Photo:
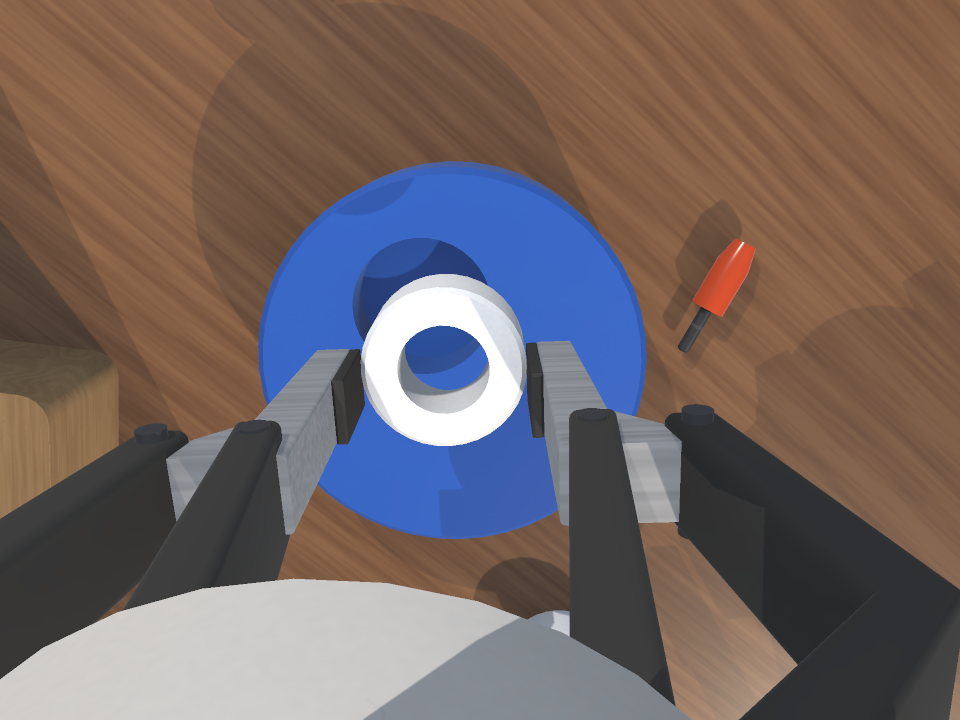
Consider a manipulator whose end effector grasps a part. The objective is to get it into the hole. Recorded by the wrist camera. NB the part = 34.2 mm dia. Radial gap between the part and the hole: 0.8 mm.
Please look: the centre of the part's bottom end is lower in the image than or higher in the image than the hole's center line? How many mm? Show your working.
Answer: Leading end at (447, 349), hole at (422, 307)
Gap along the axis ≈ 29.2 mm
Pushed straight in, it lands at (452, 318)
Its miss has a component of 10.9 px toward the bottom of the picture
Scale that way ≈ 3.8 px/mm
Offset = 10.9 / 3.8 = 2.9 mm
Answer: lower, 2.9 mm
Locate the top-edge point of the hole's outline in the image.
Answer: (420, 237)
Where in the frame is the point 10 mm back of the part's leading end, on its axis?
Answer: (444, 362)
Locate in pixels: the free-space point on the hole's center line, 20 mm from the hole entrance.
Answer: (415, 326)
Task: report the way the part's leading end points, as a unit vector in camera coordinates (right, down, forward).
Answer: [0.01, -0.29, 0.96]
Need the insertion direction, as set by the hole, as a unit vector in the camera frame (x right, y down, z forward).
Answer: [0.01, -0.29, 0.96]
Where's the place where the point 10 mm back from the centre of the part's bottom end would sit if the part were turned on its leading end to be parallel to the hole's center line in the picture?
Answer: (444, 362)
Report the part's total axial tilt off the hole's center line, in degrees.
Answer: 0 degrees
